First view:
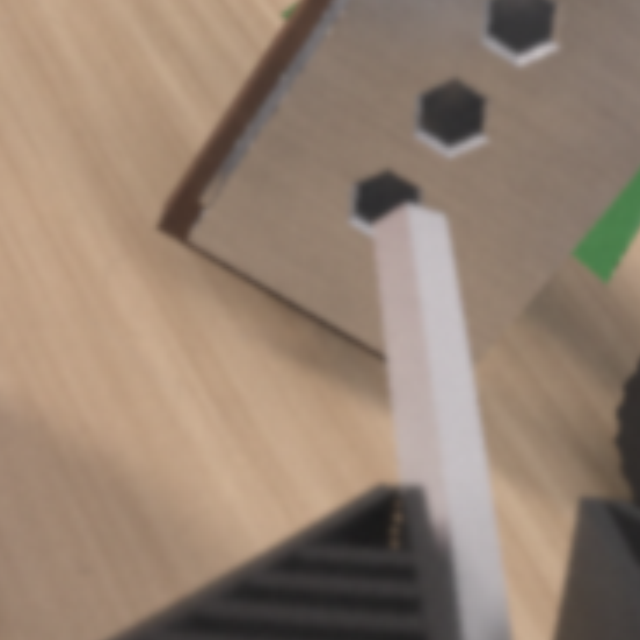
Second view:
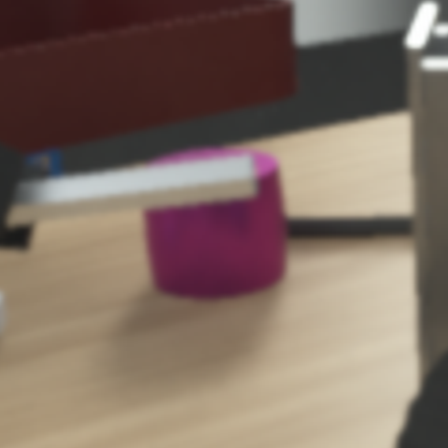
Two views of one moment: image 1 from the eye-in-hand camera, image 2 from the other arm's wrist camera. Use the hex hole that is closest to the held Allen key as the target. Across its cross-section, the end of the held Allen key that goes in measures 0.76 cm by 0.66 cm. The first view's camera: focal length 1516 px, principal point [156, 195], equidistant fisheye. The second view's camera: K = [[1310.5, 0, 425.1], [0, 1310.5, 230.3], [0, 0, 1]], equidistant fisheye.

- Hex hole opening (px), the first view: [452, 117]
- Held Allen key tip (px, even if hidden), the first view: [410, 233]
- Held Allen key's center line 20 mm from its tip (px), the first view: [431, 387]
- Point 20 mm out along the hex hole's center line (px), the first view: [452, 207]
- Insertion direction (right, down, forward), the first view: [0.17, -0.47, 0.87]
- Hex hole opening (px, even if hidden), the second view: [422, 176]
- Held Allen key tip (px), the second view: [255, 174]
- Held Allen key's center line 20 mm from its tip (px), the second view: [138, 189]
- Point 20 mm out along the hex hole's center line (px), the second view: [300, 177]
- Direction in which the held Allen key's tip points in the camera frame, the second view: [0.99, -0.12, 0.08]
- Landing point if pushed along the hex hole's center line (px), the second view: [423, 173]
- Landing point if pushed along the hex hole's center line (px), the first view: [416, 102]
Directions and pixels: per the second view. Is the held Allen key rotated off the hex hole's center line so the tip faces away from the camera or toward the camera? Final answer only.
Away
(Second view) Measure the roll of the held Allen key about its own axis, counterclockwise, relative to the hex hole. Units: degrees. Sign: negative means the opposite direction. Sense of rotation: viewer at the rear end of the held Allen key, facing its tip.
10
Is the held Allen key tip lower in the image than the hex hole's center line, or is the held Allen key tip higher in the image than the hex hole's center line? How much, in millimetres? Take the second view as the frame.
0.5 mm higher
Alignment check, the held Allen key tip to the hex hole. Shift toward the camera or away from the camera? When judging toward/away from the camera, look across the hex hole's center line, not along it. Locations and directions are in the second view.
Toward
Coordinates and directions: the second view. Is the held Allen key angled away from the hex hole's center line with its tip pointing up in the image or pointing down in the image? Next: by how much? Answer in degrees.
6° up
